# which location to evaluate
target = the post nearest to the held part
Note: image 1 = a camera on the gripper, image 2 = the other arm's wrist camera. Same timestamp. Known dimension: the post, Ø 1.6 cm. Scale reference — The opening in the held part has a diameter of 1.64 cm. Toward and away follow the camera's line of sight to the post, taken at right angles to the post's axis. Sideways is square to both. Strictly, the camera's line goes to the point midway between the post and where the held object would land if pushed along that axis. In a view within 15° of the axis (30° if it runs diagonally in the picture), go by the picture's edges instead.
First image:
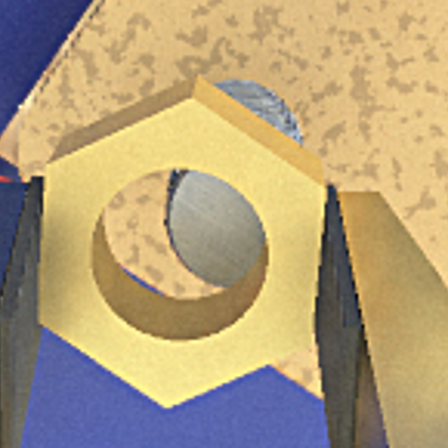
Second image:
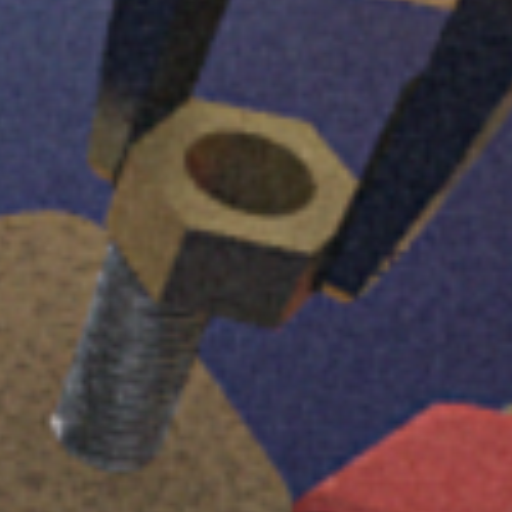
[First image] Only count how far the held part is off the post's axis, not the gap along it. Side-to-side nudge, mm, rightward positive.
5.7 mm

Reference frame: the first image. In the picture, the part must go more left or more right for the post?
More right

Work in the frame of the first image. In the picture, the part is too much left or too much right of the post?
Too much left
